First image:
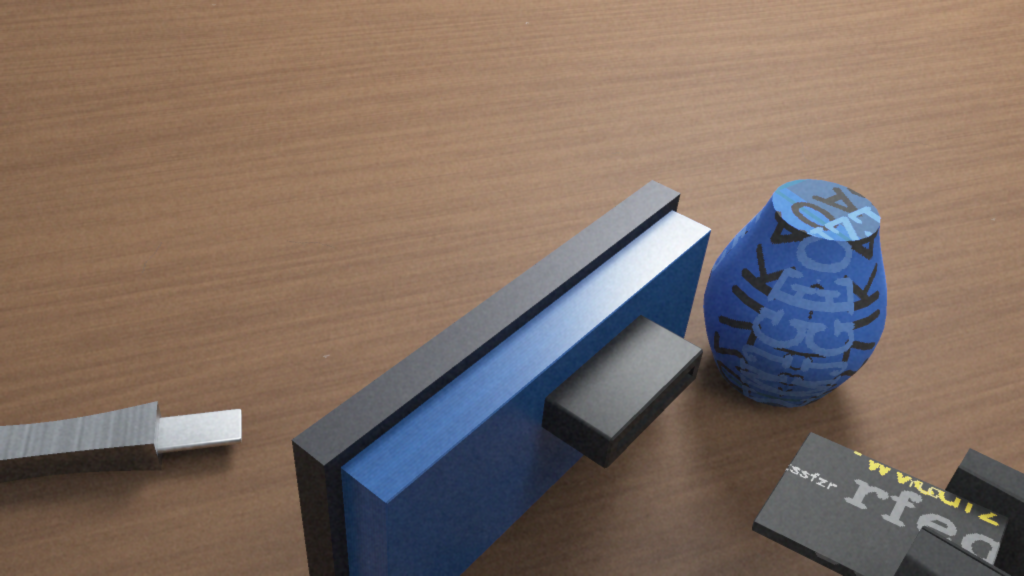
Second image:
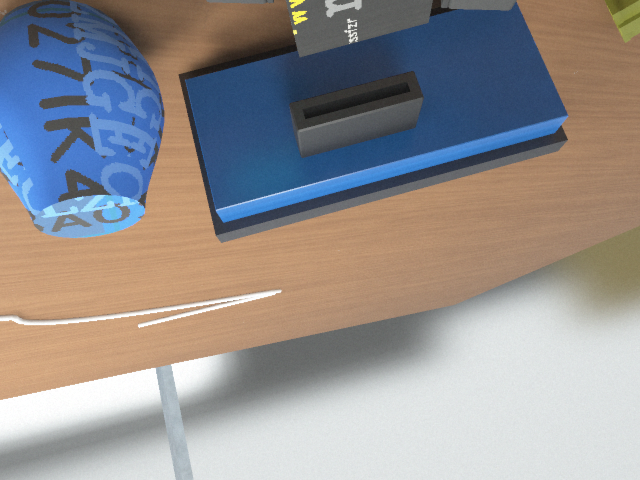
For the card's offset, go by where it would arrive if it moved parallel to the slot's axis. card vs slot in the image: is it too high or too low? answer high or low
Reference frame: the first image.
high

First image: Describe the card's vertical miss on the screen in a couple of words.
Too far up

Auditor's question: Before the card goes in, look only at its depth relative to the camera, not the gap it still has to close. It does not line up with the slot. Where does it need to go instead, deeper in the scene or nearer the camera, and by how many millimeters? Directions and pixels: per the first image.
Deeper in the scene, 0.7 mm

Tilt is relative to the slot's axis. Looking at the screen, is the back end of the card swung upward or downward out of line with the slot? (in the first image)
upward
